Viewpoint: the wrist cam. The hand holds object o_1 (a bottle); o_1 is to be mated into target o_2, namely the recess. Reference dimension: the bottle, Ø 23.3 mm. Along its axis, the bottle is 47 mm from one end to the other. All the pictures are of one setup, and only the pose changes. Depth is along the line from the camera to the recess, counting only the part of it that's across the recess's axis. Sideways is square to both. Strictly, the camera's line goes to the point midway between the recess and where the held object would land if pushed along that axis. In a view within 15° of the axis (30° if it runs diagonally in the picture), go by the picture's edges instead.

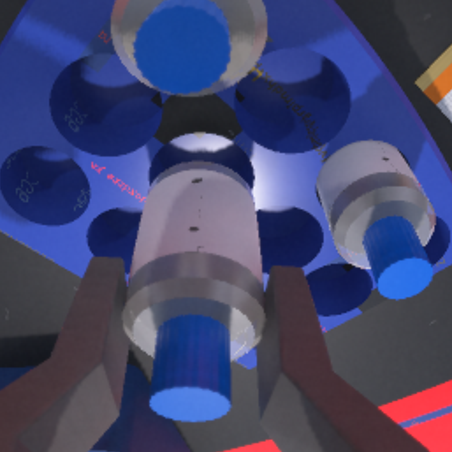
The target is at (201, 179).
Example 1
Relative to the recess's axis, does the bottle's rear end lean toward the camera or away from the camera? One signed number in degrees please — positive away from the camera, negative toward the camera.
0.0
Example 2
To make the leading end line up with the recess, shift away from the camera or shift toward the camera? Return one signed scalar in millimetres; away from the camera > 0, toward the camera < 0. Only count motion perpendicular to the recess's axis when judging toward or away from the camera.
0
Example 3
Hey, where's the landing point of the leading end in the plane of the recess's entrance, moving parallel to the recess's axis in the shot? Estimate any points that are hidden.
(201, 179)
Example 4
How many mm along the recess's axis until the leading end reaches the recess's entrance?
9 mm

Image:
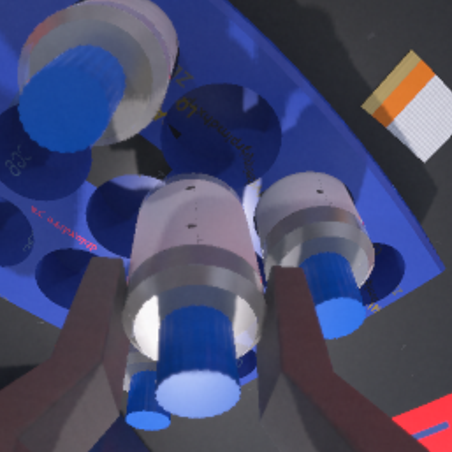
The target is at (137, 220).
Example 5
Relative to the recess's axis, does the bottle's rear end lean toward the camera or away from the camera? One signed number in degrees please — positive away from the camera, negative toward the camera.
-5.3
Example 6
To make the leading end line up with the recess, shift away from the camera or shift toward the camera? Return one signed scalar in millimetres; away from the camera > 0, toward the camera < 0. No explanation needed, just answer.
5
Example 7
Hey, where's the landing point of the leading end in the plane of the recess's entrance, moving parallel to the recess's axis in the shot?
(191, 209)
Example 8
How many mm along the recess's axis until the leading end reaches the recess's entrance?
3 mm

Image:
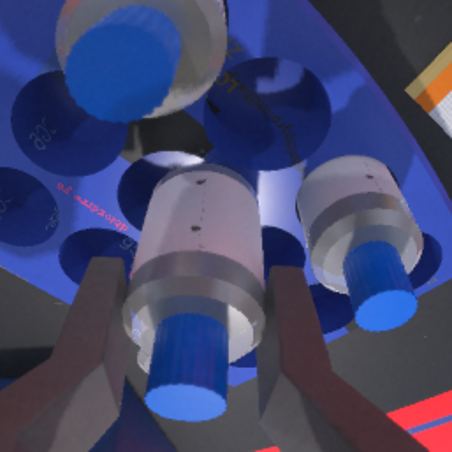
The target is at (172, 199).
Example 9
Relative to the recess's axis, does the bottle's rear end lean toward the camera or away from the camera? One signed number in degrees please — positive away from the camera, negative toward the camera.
-1.1
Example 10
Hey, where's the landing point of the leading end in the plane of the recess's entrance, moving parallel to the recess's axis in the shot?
(205, 201)
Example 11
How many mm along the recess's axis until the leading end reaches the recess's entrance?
1 mm

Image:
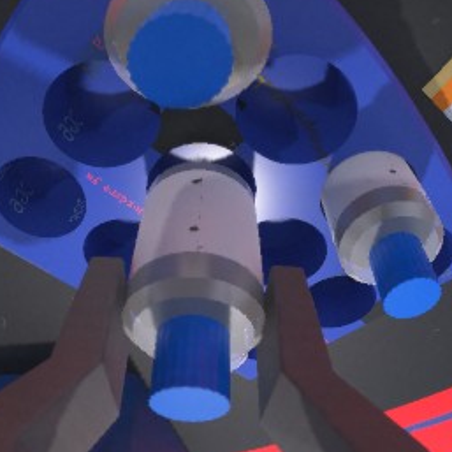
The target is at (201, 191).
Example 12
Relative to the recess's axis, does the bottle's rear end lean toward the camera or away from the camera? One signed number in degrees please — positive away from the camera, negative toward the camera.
-0.2
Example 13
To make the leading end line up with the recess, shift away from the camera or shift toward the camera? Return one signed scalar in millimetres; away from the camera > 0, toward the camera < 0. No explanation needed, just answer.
0
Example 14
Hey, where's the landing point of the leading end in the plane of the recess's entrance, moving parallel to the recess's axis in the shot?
(201, 191)
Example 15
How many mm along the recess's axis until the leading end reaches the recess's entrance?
4 mm

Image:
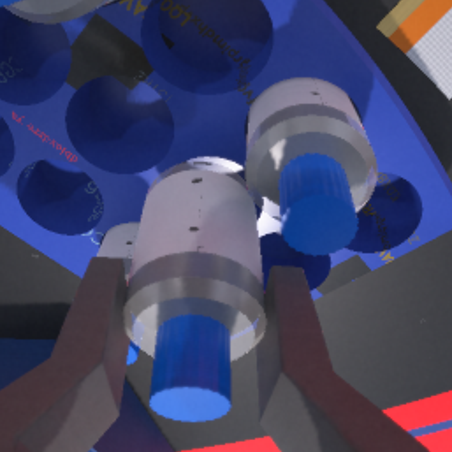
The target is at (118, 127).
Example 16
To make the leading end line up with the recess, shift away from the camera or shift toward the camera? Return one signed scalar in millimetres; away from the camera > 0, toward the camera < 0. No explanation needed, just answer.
-6
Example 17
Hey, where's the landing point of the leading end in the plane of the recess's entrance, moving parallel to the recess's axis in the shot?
(204, 184)
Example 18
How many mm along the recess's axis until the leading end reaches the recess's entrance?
7 mm

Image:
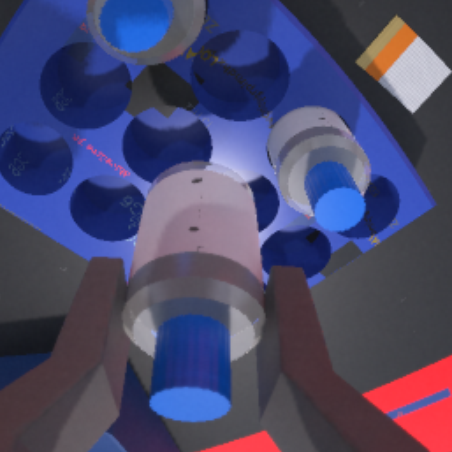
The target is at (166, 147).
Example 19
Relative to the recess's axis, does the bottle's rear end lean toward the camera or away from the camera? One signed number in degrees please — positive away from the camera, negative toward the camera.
3.6
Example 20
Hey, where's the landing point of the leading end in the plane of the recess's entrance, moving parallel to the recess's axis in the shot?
(201, 148)
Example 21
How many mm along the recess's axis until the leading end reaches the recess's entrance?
28 mm

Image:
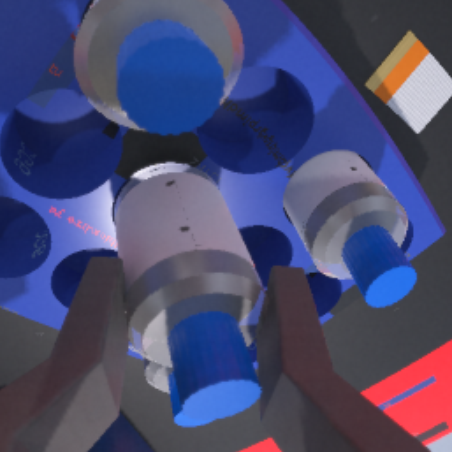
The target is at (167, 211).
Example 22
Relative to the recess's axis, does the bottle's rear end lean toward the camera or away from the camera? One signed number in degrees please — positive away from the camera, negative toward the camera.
0.4
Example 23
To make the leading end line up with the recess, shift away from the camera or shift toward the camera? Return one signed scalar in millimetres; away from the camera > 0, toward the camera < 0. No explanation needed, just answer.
2
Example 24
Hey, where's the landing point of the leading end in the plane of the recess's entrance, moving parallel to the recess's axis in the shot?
(166, 202)
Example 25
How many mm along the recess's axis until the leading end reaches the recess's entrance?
2 mm
